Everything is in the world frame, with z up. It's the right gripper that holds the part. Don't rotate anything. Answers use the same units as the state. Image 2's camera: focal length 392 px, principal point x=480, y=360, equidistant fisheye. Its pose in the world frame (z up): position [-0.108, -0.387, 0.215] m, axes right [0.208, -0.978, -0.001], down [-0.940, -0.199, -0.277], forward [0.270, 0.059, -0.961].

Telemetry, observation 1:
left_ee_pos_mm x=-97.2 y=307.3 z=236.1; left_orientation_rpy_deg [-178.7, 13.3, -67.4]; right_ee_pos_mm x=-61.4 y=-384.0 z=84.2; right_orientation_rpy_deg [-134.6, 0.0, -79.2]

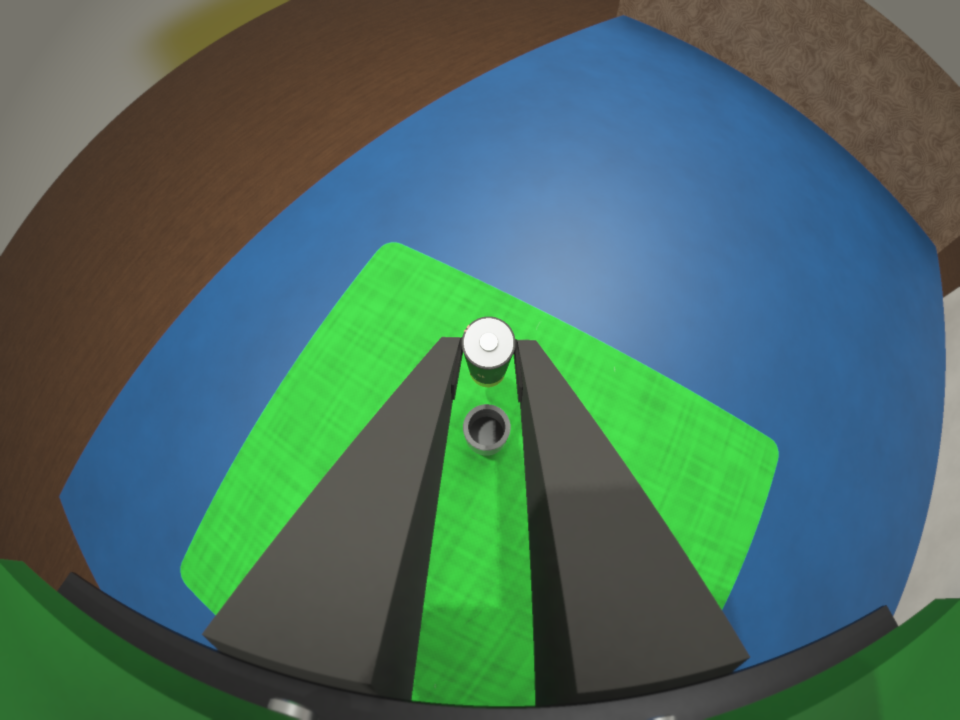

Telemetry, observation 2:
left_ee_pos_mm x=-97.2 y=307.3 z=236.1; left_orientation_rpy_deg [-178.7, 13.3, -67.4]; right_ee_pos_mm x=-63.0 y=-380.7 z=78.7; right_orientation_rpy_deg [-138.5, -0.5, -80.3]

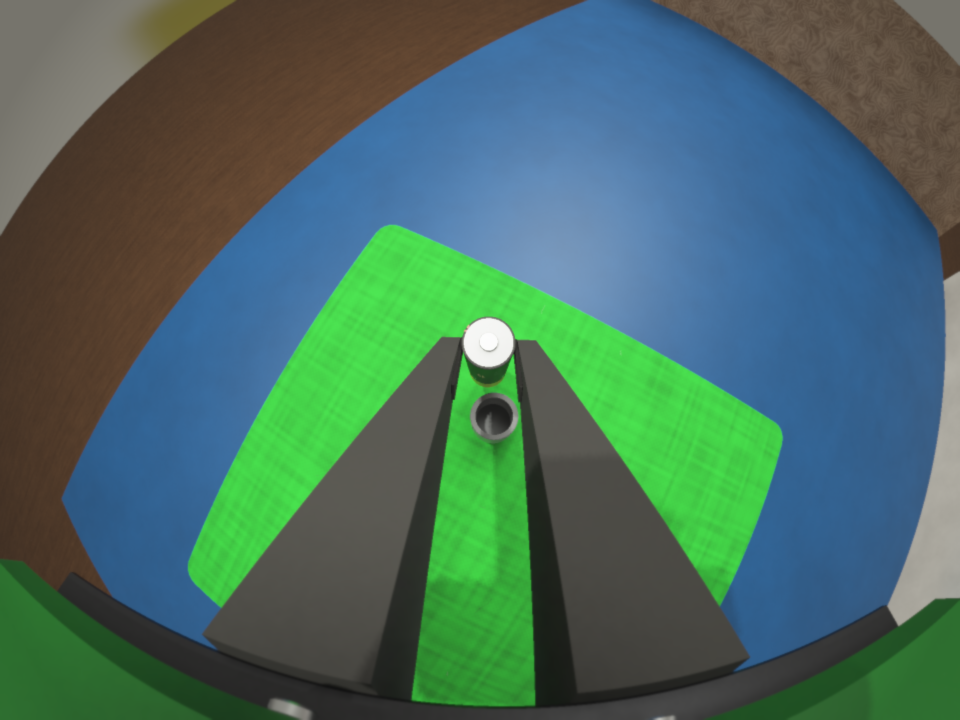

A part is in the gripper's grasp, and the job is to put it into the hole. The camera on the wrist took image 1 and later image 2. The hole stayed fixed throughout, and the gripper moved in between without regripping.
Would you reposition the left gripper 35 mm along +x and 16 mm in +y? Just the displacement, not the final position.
x=35.0 y=16.0 z=0.0
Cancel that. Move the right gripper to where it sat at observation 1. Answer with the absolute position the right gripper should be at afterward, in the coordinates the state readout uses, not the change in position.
x=-61.4 y=-384.0 z=84.2
